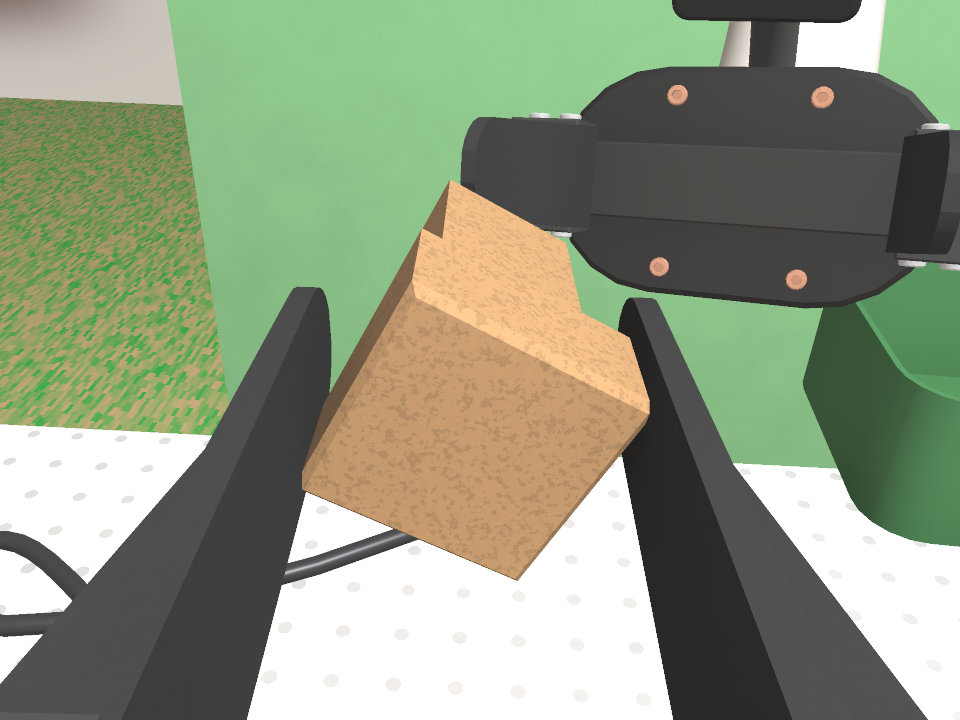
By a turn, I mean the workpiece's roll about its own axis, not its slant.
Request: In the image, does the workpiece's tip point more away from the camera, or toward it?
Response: Away
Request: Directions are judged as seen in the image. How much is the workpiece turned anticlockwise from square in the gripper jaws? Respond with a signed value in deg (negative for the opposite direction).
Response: -27.7
